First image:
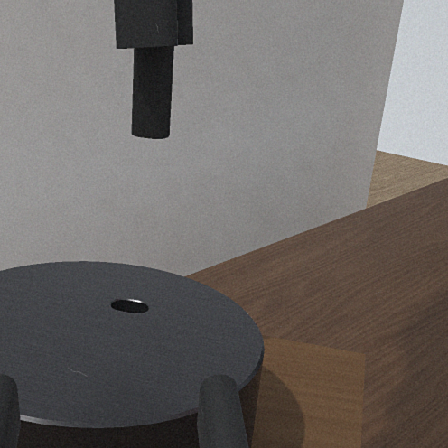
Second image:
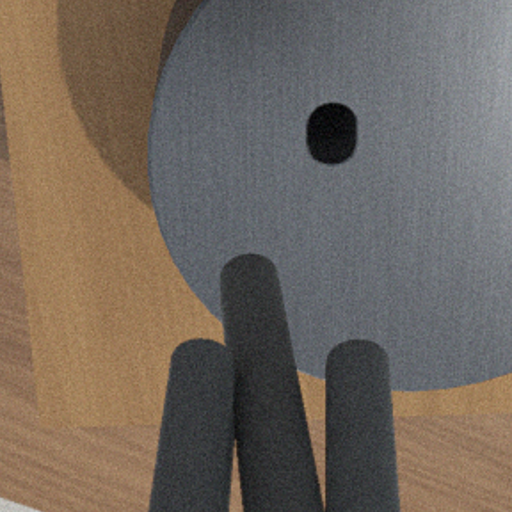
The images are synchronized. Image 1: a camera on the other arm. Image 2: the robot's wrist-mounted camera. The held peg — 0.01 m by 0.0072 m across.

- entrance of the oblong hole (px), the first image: x=129, y=305
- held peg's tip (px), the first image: x=150, y=134
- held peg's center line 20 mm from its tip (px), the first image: x=153, y=55
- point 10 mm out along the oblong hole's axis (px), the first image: x=131, y=271
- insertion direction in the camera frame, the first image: [-0.05, 0.92, 0.39]
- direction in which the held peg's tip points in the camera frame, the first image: [-0.03, 0.89, 0.45]
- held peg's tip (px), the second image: x=249, y=289
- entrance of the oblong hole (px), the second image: x=332, y=134
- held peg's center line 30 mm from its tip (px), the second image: x=273, y=445
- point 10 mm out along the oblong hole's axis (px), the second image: x=337, y=162
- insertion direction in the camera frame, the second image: [-0.05, -0.43, 0.90]
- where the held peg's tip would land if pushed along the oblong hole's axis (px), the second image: x=246, y=141
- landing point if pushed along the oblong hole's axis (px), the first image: x=141, y=286

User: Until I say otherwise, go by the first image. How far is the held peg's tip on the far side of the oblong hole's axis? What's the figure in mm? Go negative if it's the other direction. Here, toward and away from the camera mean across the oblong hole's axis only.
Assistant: 12.9

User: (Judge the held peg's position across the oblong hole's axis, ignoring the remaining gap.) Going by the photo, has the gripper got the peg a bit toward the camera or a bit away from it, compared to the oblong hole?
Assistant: A bit away from the camera, 12.9 mm.

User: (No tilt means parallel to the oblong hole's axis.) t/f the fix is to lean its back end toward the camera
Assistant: false

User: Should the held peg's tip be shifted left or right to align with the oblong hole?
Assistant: left

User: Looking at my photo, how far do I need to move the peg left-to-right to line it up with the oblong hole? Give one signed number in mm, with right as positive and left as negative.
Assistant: -2.8 mm

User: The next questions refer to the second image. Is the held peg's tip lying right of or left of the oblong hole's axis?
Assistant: left

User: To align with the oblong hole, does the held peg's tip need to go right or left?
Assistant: right
